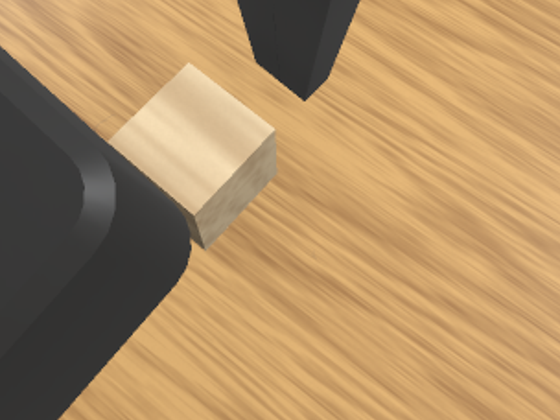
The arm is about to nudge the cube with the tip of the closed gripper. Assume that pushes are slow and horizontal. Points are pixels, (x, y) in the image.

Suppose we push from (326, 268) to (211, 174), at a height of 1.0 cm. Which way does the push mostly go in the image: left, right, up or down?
left

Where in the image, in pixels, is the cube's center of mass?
(197, 158)

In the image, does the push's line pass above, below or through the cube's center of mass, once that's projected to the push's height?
Through it

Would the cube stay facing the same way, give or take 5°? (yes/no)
yes
